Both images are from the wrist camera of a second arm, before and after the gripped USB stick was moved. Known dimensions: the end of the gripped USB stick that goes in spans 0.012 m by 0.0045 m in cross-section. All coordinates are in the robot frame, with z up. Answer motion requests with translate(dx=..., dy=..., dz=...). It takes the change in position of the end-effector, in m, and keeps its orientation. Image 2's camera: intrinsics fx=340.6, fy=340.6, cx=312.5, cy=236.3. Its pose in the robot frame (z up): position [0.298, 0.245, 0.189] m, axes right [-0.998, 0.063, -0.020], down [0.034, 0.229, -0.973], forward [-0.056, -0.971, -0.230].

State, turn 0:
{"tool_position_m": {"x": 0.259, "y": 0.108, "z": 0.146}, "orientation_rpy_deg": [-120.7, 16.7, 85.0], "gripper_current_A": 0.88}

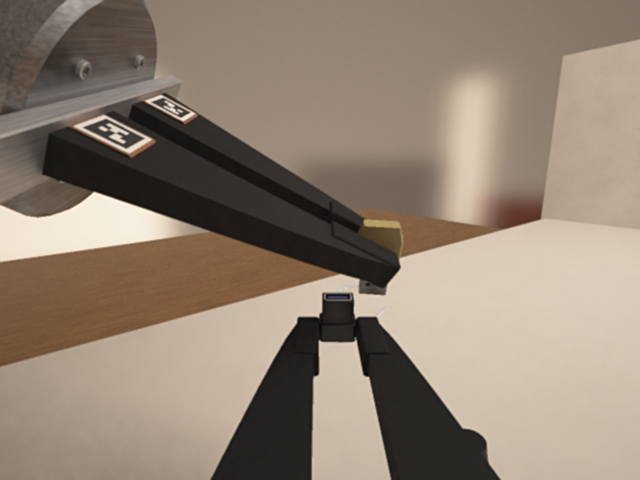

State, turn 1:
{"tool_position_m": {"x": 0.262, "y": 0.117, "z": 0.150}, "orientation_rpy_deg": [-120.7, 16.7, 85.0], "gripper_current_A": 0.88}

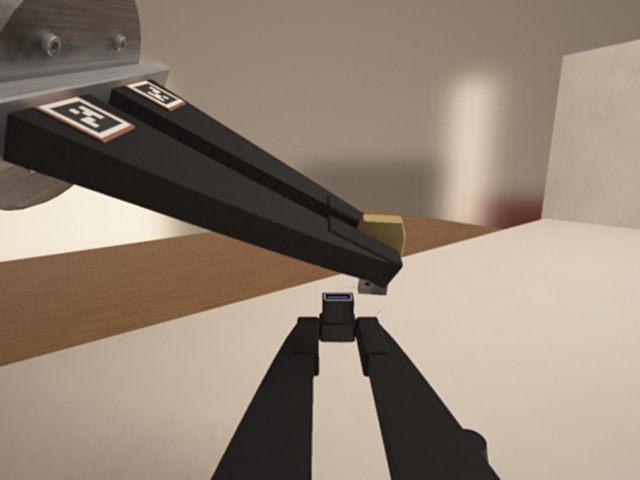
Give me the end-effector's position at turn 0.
{"x": 0.259, "y": 0.108, "z": 0.146}

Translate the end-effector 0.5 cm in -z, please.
translate(dx=0.000, dy=0.000, dz=-0.005)
